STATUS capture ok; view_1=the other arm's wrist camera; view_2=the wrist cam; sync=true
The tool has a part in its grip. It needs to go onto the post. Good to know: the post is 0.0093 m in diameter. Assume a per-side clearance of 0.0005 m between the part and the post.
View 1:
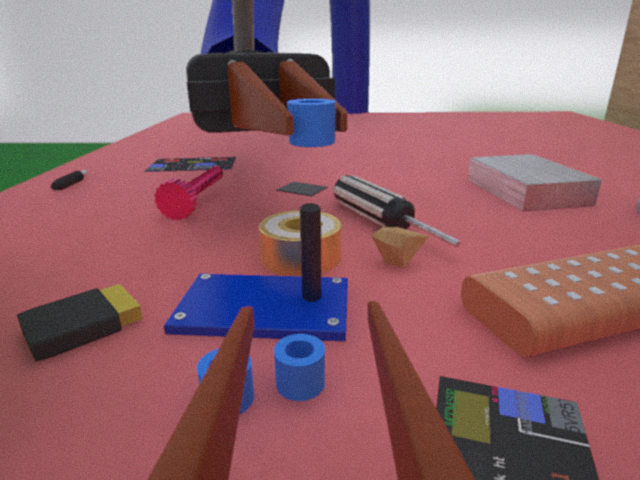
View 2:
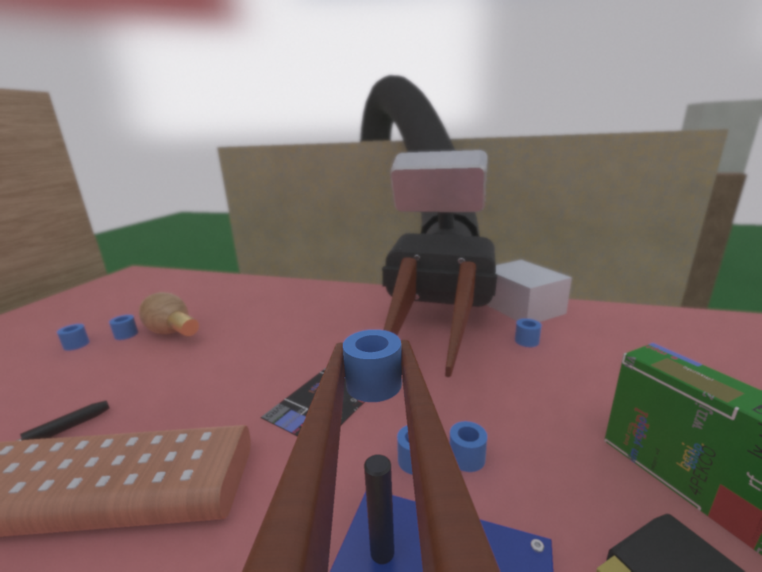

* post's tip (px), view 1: (310, 205)
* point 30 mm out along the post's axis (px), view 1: (309, 135)
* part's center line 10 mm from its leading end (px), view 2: (372, 358)
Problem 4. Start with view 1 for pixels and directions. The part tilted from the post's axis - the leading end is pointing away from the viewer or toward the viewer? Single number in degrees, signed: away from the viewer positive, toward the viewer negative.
0.0
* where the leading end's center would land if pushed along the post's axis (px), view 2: (377, 451)
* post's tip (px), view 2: (377, 463)
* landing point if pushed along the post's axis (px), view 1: (313, 209)
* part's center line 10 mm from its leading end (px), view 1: (311, 116)
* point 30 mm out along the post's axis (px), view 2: (373, 390)
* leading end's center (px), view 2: (374, 385)
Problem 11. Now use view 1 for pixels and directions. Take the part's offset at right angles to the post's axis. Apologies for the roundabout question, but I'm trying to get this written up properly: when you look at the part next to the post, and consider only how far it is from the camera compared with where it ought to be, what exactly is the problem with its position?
It's too close to the camera
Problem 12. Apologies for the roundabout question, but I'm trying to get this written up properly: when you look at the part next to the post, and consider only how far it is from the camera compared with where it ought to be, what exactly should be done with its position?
Move it farther from the camera
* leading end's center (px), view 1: (312, 142)
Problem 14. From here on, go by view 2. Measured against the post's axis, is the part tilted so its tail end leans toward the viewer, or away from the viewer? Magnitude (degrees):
0.0°
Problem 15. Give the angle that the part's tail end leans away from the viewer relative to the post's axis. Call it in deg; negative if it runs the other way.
0.0
